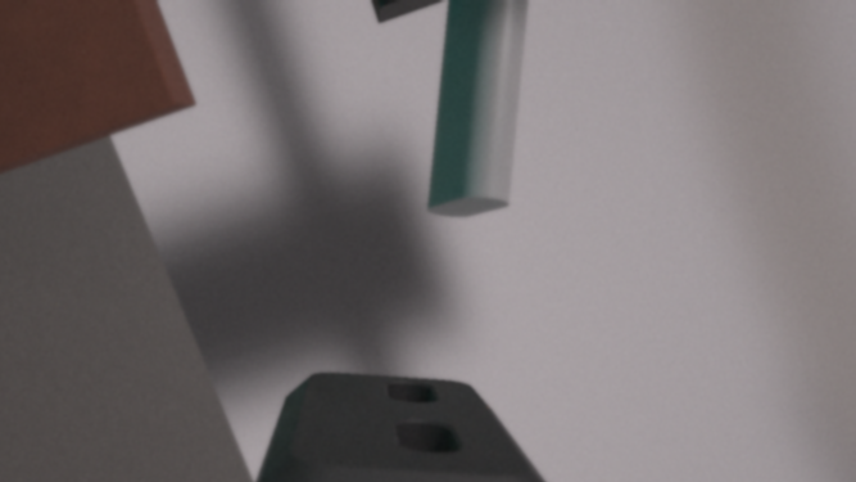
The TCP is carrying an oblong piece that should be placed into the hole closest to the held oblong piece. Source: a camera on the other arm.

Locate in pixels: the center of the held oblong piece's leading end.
[466, 207]

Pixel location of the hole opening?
[426, 434]

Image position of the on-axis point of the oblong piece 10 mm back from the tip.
[479, 69]

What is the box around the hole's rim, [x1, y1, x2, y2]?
[395, 419, 459, 452]

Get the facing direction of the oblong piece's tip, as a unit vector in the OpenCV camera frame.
[-0.10, 0.99, -0.04]

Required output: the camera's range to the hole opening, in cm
6.1 cm

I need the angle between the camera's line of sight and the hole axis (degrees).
75°

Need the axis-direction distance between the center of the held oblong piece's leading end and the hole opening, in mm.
17.0 mm

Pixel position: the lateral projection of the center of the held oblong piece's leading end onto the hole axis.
[445, 206]

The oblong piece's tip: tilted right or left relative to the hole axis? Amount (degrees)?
Left, 1°

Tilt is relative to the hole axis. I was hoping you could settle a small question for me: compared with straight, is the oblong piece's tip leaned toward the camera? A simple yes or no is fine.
Yes

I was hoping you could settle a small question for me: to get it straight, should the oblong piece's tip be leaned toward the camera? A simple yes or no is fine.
No

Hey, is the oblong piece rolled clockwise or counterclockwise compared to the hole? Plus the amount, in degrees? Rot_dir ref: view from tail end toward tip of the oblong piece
Counterclockwise, 22°
